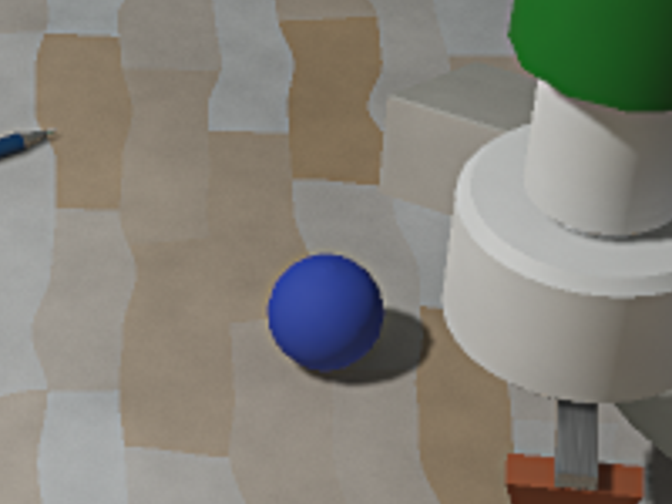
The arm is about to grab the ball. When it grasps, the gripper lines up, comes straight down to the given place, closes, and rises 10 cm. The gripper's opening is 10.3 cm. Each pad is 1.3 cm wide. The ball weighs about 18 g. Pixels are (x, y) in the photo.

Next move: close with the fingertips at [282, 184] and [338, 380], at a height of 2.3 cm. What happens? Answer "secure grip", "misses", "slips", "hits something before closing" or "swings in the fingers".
secure grip
